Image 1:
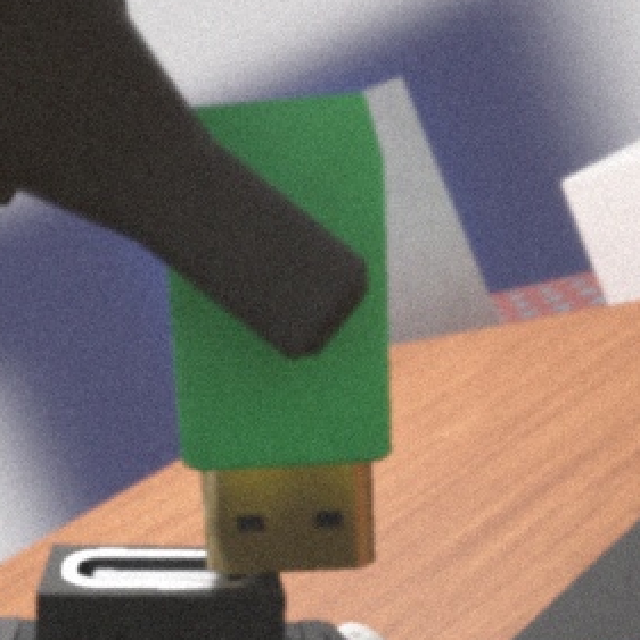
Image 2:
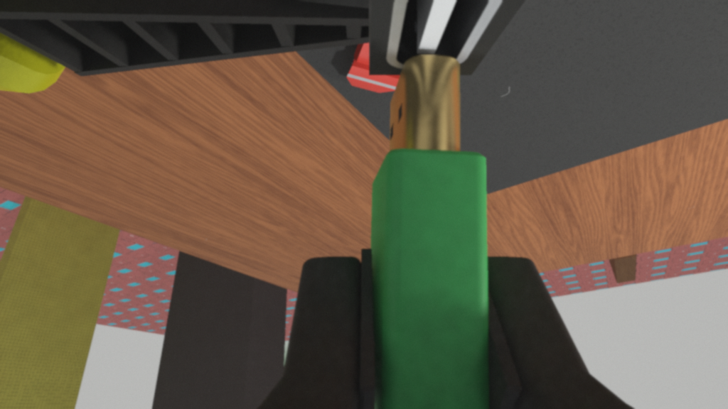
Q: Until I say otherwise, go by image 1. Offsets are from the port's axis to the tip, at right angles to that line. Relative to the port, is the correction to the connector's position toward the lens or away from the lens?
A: Toward the lens
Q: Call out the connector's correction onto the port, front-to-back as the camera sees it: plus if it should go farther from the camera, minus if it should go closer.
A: -1.3 mm
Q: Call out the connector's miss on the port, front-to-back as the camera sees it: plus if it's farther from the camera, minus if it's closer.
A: +1.3 mm
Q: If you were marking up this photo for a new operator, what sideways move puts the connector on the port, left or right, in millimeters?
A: Left, 13.3 mm
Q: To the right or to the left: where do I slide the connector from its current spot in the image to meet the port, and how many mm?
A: To the left, 13.3 mm
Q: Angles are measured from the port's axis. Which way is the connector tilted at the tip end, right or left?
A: Right
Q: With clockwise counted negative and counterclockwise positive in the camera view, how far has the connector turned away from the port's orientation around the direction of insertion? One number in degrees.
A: -4°
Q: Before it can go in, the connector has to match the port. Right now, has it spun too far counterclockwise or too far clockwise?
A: clockwise
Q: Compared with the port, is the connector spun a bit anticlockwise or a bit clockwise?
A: clockwise
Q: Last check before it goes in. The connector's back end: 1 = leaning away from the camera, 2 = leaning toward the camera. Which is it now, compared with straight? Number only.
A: 2
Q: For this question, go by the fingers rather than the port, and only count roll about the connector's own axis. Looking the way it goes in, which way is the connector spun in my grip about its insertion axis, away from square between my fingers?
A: Clockwise
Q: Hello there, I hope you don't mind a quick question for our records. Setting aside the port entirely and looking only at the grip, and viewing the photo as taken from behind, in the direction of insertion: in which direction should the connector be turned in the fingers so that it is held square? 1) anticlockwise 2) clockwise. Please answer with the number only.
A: 1
